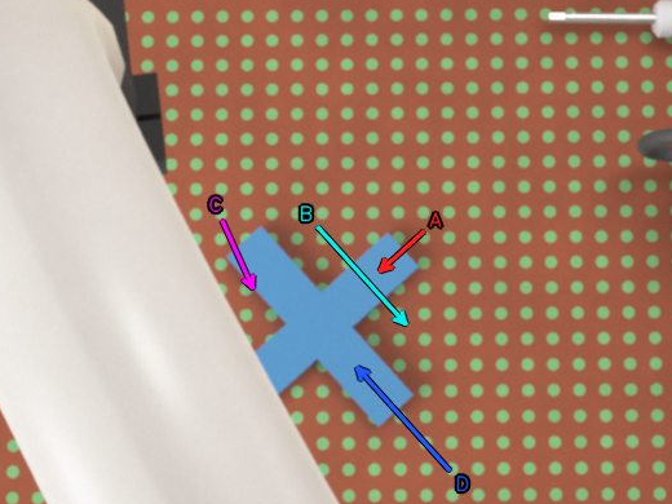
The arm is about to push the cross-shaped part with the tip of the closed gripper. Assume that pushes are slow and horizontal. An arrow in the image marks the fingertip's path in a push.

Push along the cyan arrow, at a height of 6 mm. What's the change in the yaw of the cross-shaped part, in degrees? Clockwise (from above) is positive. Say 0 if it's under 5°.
40
